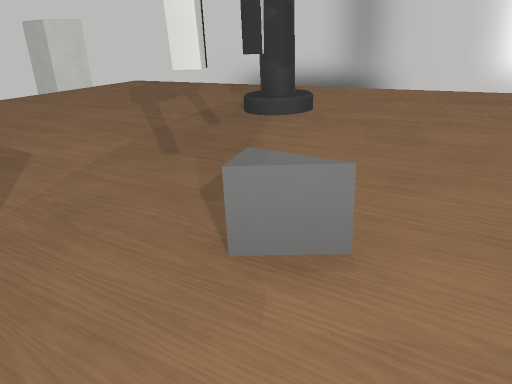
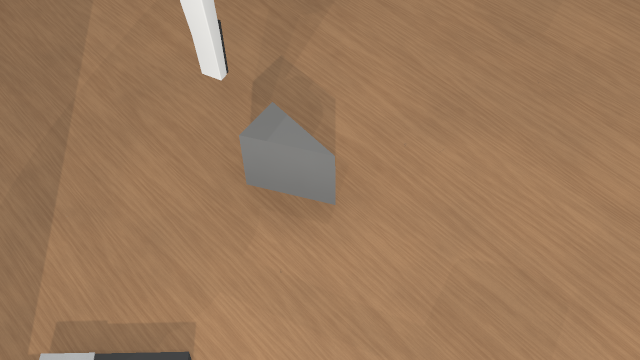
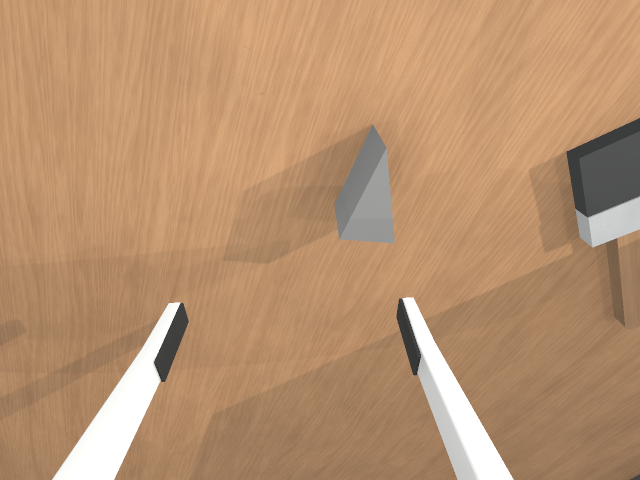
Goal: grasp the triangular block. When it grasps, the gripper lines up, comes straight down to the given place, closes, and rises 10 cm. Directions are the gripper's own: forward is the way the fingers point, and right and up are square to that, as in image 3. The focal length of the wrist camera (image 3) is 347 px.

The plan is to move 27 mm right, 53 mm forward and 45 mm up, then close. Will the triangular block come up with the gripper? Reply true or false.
true

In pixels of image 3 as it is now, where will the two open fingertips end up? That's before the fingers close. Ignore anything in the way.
(248, 177) and (435, 174)

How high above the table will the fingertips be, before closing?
28 mm
